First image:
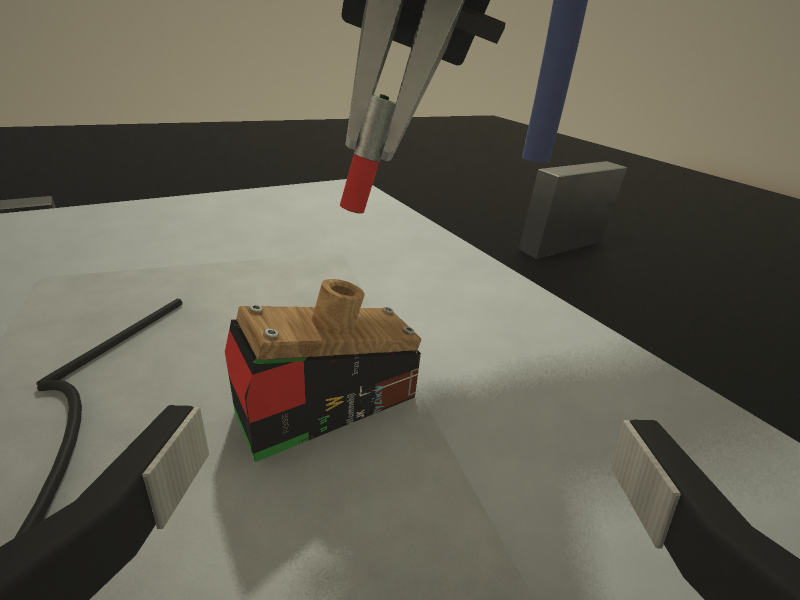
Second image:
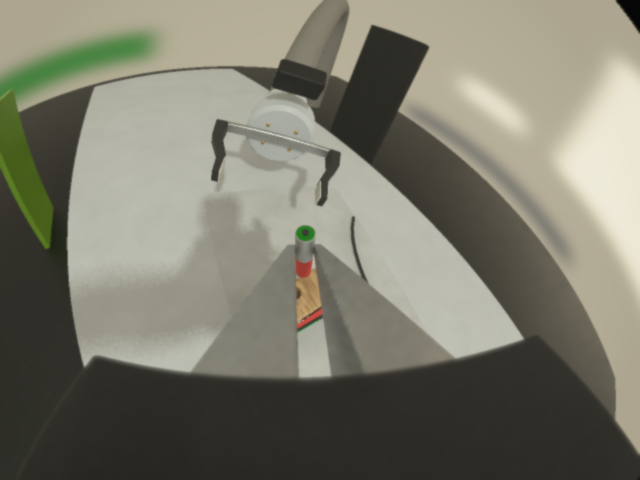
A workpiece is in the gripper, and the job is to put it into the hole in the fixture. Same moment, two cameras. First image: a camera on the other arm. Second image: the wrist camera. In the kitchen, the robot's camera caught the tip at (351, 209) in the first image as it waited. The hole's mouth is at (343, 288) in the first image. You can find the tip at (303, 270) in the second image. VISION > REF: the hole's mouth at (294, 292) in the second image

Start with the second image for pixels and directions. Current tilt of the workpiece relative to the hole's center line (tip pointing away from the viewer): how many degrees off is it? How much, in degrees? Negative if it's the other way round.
0
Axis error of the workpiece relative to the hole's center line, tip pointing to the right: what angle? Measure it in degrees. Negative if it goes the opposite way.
0
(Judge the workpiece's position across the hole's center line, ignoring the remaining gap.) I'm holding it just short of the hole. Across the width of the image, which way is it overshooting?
To the right.
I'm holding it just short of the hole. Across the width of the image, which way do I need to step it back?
To the left.
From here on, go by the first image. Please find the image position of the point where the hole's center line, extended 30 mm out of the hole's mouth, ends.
(362, 226)
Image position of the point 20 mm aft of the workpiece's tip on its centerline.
(365, 161)
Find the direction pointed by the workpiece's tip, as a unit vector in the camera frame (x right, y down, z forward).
[-0.32, 0.88, 0.36]
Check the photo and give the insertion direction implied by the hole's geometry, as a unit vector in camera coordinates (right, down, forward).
[-0.32, 0.88, 0.36]
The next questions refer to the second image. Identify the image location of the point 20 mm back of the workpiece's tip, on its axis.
(304, 256)
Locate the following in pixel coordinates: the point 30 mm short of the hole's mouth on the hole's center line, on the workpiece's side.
(293, 277)
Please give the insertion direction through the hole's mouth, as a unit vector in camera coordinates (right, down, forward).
[-0.03, 0.48, 0.88]
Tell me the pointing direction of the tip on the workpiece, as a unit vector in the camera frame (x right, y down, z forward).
[-0.03, 0.48, 0.88]
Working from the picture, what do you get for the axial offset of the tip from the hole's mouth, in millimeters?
36 mm
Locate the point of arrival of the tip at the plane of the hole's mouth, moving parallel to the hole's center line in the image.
(302, 290)
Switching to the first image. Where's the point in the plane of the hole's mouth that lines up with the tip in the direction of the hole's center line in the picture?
(329, 286)
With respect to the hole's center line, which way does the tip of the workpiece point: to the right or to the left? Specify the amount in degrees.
0°
